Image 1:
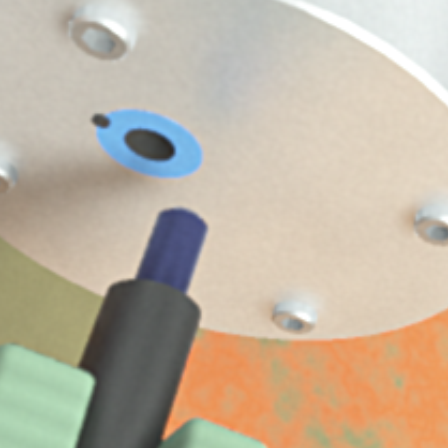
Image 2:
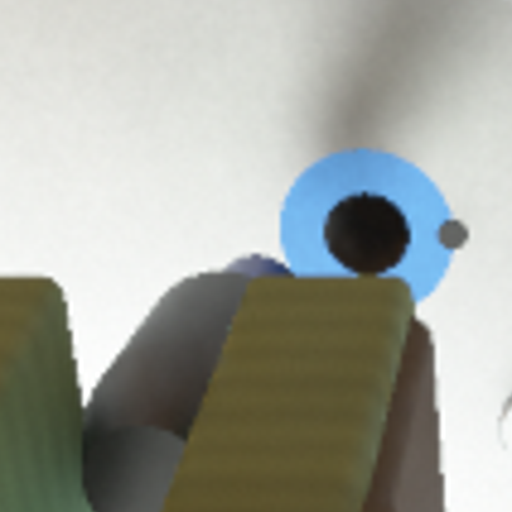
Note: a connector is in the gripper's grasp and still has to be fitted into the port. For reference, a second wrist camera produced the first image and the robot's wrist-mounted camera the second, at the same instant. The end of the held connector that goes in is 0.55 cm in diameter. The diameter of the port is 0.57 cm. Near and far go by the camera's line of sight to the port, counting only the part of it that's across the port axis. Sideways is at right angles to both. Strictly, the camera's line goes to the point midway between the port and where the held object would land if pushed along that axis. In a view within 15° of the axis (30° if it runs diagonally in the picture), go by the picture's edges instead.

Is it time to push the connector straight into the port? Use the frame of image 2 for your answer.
No. Shift the connector 4.1 mm right and 4.4 mm closer to the camera. Then push it straight in.
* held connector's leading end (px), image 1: (184, 217)
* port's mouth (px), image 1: (150, 144)
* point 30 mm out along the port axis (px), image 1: (54, 390)
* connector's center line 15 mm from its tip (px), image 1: (142, 339)
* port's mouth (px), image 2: (367, 233)
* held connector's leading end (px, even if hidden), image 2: (260, 292)
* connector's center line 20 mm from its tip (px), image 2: (194, 401)
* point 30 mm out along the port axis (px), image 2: (288, 389)
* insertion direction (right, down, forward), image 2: [0.00, -0.37, 0.93]
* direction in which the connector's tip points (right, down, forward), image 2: [0.00, -0.37, 0.93]
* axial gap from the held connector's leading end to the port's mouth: 7.5 mm
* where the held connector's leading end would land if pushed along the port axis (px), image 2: (281, 257)
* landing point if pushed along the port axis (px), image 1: (203, 163)

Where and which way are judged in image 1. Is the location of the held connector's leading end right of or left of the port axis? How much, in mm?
6.0 mm right

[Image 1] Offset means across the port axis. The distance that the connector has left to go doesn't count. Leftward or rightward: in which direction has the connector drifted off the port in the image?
Rightward
